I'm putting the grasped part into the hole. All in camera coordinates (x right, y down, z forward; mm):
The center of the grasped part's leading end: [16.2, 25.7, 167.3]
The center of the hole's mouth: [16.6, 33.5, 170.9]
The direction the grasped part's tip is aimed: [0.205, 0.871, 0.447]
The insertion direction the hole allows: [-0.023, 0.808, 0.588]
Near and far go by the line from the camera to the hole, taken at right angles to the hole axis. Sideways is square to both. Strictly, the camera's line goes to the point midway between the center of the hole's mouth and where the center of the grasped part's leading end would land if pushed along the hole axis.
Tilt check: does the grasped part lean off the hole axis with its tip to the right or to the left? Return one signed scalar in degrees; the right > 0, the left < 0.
14
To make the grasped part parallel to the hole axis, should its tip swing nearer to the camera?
no
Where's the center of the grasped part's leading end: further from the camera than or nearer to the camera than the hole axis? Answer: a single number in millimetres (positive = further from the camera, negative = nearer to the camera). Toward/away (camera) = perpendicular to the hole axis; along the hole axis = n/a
2
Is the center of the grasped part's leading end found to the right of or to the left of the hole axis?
left
